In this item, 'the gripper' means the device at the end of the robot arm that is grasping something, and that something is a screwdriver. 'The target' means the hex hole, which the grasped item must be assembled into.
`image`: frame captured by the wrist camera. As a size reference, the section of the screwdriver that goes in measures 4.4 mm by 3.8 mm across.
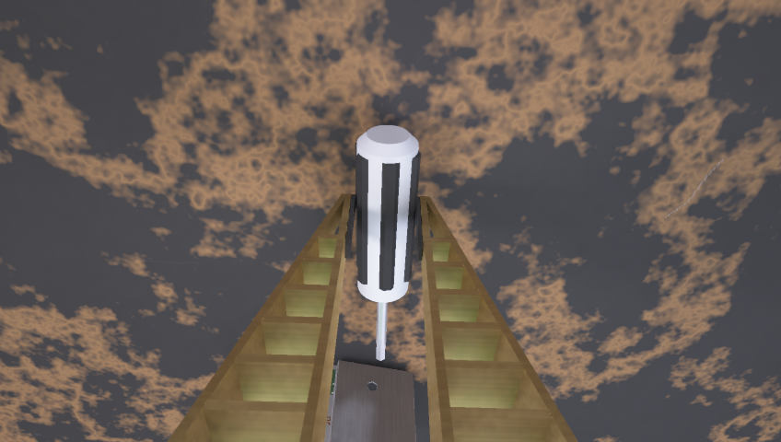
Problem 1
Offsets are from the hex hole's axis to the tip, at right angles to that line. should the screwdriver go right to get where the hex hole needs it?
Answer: yes
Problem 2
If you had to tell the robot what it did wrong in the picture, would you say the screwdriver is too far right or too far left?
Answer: I'd say it's too far left.
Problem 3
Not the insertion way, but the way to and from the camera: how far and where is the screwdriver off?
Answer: 2 mm too far from the camera
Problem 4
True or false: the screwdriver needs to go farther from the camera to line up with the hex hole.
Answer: False
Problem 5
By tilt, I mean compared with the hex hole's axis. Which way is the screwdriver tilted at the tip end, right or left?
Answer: Right
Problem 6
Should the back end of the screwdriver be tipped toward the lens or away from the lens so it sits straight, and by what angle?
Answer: Away from the lens, 5°
